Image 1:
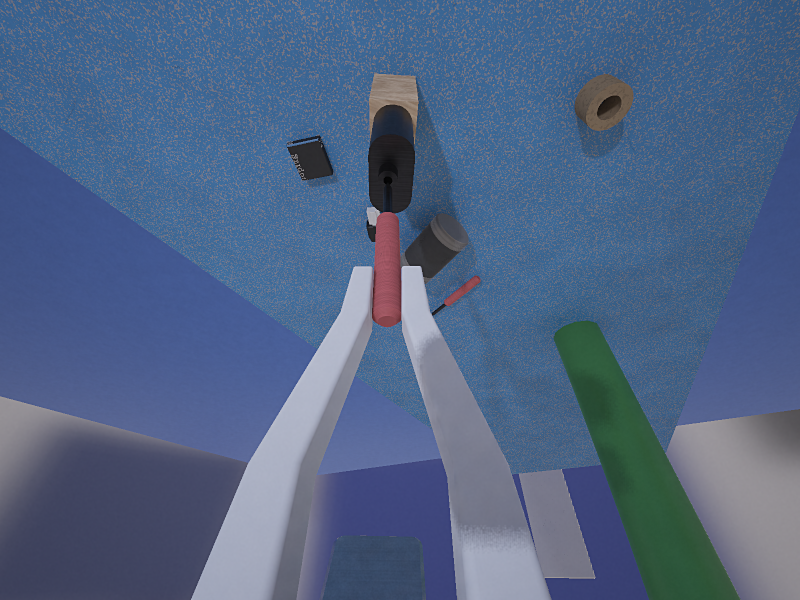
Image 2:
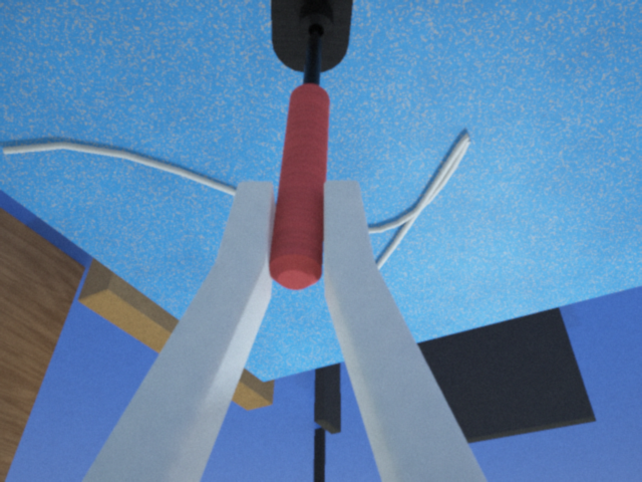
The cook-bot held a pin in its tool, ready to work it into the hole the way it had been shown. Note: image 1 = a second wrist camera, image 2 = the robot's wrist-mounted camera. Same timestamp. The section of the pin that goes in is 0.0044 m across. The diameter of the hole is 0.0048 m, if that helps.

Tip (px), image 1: [387, 182]
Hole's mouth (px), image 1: [387, 180]
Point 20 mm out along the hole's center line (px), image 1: [386, 201]
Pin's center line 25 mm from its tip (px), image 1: [387, 209]
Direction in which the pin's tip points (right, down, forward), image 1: [-0.02, -0.75, 0.66]
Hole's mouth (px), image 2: [316, 31]
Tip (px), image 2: [315, 31]
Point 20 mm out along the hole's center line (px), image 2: [314, 68]
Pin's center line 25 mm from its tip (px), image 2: [311, 79]
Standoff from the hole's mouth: 1.3 mm
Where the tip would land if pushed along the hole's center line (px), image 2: [315, 29]
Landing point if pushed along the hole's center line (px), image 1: [387, 181]

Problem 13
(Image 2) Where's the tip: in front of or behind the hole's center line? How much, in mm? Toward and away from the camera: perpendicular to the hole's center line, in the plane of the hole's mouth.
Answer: 0.6 mm in front

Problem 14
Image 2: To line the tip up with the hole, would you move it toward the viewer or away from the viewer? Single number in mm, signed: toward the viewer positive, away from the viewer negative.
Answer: -0.6

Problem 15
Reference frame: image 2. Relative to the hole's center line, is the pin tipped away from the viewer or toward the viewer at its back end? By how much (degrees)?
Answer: 0°

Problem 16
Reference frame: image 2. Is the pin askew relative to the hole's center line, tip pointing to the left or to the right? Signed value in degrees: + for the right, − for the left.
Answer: 1

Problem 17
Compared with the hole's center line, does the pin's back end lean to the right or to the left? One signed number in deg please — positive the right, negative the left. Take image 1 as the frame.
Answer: 1
